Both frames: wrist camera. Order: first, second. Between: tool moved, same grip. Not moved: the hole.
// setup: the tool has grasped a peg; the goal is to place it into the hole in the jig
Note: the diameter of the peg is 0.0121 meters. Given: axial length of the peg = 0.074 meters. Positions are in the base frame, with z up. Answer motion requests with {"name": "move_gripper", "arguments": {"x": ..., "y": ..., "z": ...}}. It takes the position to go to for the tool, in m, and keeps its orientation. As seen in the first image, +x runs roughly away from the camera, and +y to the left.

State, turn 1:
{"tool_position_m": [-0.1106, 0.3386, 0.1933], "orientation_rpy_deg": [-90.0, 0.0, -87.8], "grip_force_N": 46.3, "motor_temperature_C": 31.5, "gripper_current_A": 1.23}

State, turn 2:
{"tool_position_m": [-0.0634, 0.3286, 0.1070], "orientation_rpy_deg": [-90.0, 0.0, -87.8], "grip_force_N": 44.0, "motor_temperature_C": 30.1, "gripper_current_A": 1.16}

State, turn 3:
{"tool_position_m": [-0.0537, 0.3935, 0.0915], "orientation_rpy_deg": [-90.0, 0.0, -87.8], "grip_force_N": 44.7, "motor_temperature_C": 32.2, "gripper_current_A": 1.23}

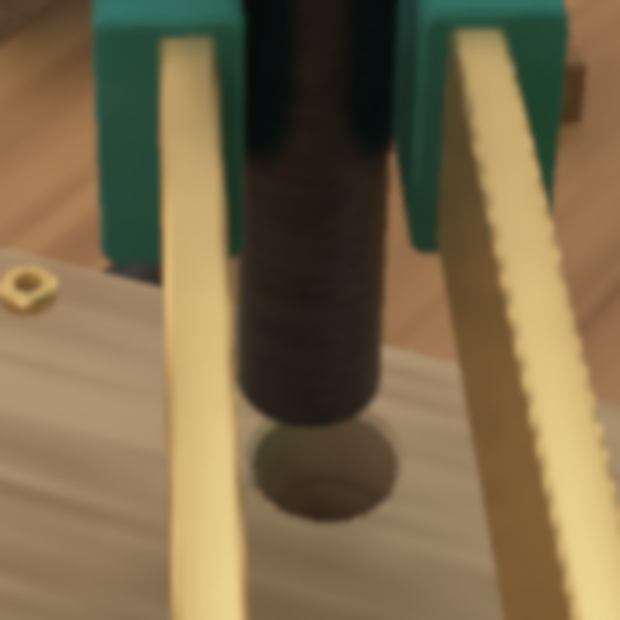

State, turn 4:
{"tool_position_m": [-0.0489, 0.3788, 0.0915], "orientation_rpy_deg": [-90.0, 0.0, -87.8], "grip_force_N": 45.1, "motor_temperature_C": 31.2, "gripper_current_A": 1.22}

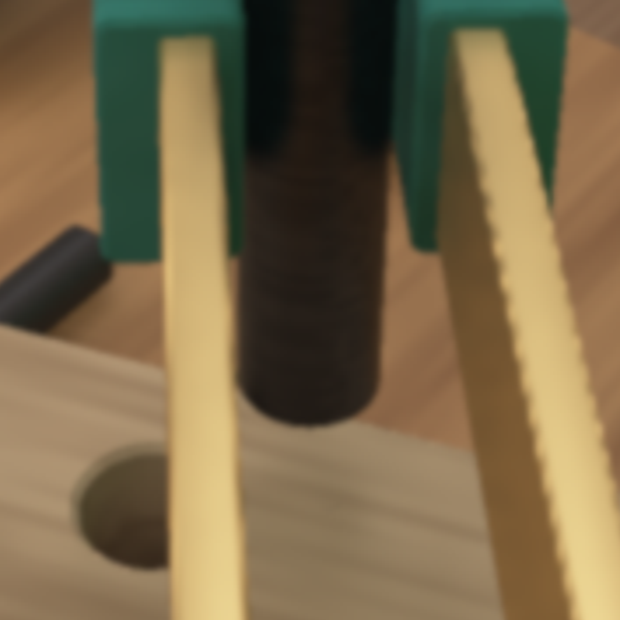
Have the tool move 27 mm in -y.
{"name": "move_gripper", "arguments": {"x": -0.0489, "y": 0.3518, "z": 0.0915}}
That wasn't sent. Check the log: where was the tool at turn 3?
[-0.0537, 0.3935, 0.0915]
